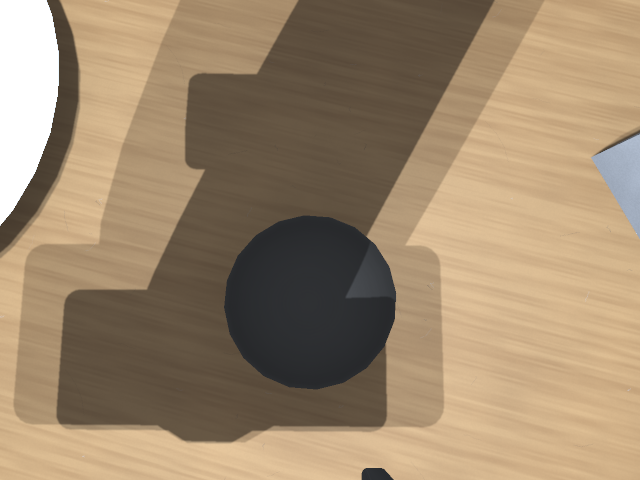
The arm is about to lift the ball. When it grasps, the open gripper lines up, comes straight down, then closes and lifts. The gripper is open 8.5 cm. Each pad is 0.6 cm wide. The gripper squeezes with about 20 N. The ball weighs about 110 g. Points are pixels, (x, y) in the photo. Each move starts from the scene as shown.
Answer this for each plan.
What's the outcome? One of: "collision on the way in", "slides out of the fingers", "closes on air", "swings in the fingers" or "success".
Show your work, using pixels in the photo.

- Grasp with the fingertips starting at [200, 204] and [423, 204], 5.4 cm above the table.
Way in: clear.
Between the pads: nothing. They close 0.4 cm to the side of it.
Answer: closes on air

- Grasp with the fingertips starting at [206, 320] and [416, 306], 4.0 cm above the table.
Way in: clear.
The fingers overlap it by 3.0 cm from their tips.
Width at the pads: 6.7 cm
Once gripped, the pads press on it about 15° from head-on.
Weight: about 110 g
Center of mass: [310, 299], 0.5 cm horizontally from the middle of where it's gripped
The pads can hold that.
Answer: success

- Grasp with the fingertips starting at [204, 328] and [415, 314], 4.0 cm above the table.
Way in: clear.
The fingers overlap it by 2.9 cm from their tips.
Width at the pads: 6.6 cm
Once gripped, the pads press on it about 15° from head-on.
Weight: about 110 g
Center of mass: [310, 299], 0.9 cm horizontally from the middle of where it's gripped
The pads can hold that.
Answer: success

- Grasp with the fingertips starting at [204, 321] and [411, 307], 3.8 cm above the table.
Way in: clear.
The fingers overlap it by 3.2 cm from their tips.
Width at the pads: 6.8 cm
Once gripped, the pads press on it about 15° from head-on.
Weight: about 110 g
Center of mass: [310, 299], 0.6 cm horizontally from the middle of where it's gripped
The pads can hold that.
Answer: success
